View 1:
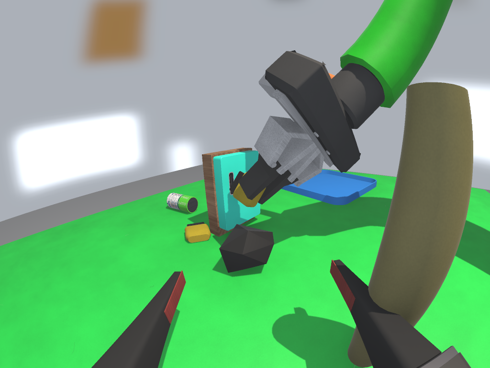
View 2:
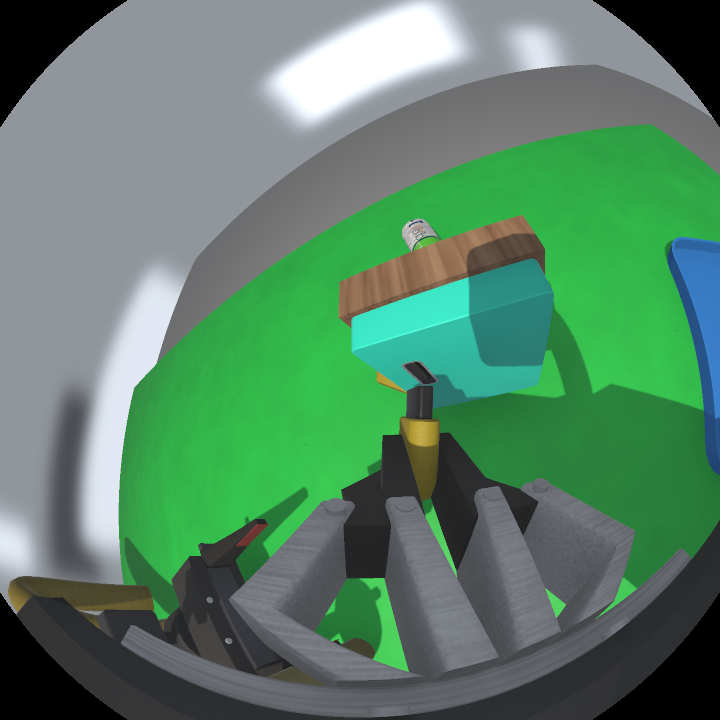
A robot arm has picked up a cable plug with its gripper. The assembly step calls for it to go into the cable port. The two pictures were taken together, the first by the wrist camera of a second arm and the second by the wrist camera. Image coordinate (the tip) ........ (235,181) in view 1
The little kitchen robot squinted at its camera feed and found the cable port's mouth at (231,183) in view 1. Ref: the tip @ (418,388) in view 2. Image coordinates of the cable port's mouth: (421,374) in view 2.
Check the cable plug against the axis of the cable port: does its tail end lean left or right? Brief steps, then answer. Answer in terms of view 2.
Tip at (418,388)
30 mm back along its center line: (415,469)
If it were straight, that would be at (425,471)
The difference has a component of 10.8 px left
At about 2.85 px/mm, that's 10.8 / 2.85 = 3.8 mm
Its tail end leans asin(3.8 / 30) = 7° that way, so its tip points right
So: left

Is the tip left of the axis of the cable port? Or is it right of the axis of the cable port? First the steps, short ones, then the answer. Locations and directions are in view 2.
Tip at (418,388), cable port at (421,374)
Gap along the axis ≈ 6.9 mm
Pushed straight in, it lands at (416,371)
Its miss has a component of 4.3 px left
Scale that way ≈ 2.61 px/mm
Offset = 4.3 / 2.61 = 1.6 mm
So: left

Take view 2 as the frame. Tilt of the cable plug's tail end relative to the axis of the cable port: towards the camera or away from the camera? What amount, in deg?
away, 15 degrees

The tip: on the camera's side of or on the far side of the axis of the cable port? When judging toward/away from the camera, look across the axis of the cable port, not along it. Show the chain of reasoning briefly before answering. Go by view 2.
View 2: tip at (418,388), cable port at (421,374)
View 1: tip at (235,181), cable port at (231,183)
Let g be the gap along the axis, d the offset away from view 2's camera, and s the offset to the right in view 2
s ≈ -1.7 mm
In view 2 it looks 5.0 mm out along the axis: 0.93 g + 0.38 d = 5.0
In view 1 it looks -3.5 mm across the axis (down is positive): 1.0 d - 0.07 s = -3.5
Solving: g = 6.9 mm, d = -3.6 mm
So: camera's side

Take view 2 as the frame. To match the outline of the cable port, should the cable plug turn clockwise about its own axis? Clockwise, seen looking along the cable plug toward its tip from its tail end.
no
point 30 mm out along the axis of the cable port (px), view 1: (252,187)
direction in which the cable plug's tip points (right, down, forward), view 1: [-0.59, -0.36, 0.72]
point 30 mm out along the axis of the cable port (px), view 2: (428,452)
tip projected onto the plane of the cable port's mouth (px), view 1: (231,180)

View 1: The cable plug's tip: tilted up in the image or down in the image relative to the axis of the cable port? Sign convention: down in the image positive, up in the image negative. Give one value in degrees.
-15

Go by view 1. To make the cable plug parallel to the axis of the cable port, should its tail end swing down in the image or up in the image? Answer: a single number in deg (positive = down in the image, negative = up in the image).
-15

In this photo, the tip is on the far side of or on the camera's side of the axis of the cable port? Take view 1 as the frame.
camera's side

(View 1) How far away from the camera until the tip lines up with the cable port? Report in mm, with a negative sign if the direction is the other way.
1.9
